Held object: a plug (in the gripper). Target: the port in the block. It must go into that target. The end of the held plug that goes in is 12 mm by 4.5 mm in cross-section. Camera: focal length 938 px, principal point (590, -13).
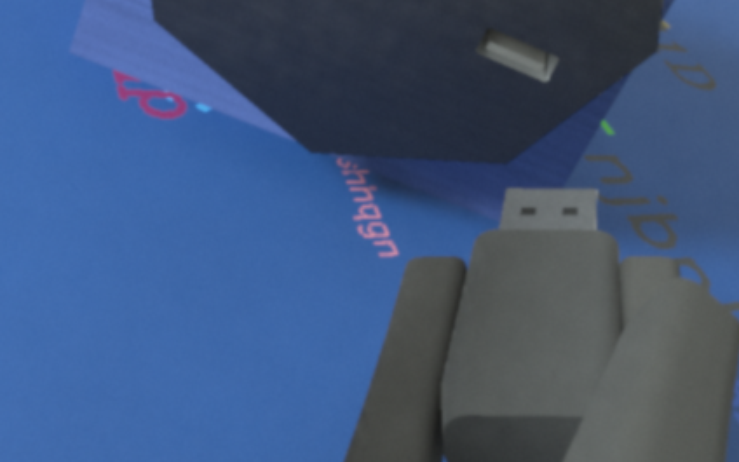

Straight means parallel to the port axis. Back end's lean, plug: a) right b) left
b
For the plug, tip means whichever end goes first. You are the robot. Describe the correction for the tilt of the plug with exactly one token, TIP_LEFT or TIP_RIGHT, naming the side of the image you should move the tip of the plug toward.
TIP_LEFT
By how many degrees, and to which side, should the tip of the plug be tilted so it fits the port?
2° to the left
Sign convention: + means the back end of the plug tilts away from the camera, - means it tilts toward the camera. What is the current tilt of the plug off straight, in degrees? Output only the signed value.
-6
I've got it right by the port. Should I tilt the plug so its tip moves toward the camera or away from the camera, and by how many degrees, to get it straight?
Tip toward the camera, 6°
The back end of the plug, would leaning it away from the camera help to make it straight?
Yes
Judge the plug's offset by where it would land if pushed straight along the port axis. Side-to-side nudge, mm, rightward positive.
-6.9 mm
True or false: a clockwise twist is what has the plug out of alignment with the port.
False
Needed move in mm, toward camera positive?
6.1 mm
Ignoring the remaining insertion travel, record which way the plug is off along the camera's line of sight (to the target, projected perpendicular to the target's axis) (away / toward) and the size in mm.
Away, 6.1 mm
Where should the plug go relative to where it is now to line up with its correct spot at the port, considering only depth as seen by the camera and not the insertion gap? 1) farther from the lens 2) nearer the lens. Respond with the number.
2
